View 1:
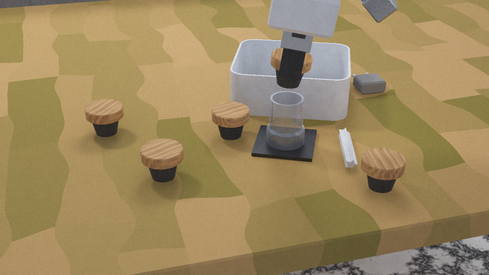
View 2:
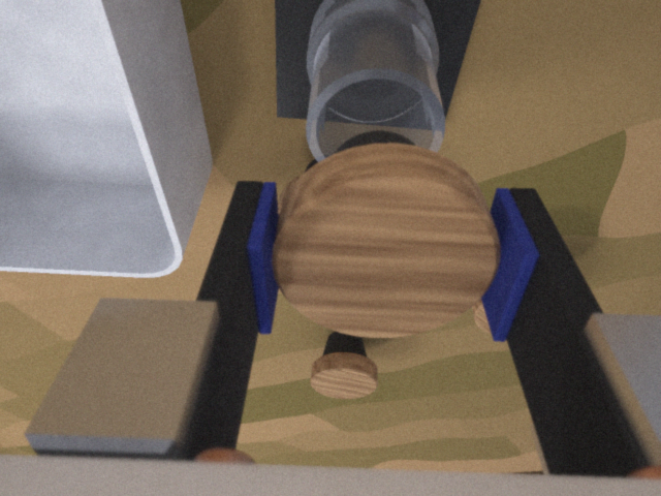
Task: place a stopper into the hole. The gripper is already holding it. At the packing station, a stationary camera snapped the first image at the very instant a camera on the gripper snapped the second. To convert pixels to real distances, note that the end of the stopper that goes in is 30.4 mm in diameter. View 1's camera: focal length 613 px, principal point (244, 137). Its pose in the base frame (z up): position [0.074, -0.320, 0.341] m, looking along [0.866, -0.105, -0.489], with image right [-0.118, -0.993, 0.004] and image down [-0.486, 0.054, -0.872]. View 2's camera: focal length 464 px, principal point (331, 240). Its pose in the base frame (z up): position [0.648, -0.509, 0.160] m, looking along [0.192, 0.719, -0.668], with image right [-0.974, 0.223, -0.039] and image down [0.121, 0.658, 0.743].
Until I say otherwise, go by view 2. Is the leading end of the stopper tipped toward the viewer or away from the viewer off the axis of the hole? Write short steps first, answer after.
Leading end at (376, 174)
30 mm back along its center line: (383, 263)
If it were straight, that would be at (380, 273)
The difference has a component of 9.6 px toward the viewer
At about 3.21 px/mm, that's 9.6 / 3.21 = 3.0 mm
Its tail end leans asin(3.0 / 30) = 6° that way, so its leading end points away from the viewer
Final answer: Away

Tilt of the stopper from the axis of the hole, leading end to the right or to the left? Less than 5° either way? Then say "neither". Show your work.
Leading end at (376, 174)
30 mm back along its center line: (383, 263)
If it were straight, that would be at (380, 273)
The difference has a component of 3.3 px to the right
At about 5.18 px/mm, that's 3.3 / 5.18 = 0.6 mm
Its tail end leans asin(0.6 / 30) = 1° that way, so its leading end points to the left
Final answer: neither
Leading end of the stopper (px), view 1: (287, 83)
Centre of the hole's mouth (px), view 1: (287, 98)
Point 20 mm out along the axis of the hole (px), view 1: (287, 81)
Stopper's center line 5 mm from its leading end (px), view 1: (288, 79)
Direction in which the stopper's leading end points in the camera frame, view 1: [-0.10, 0.86, 0.51]
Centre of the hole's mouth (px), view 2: (374, 133)
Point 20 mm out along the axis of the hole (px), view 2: (376, 183)
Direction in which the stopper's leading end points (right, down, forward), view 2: [0.03, -0.67, 0.74]
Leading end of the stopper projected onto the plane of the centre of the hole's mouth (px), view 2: (375, 132)
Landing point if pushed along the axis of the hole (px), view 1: (287, 98)

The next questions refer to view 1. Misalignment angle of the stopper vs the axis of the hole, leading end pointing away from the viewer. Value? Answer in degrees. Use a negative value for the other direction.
1
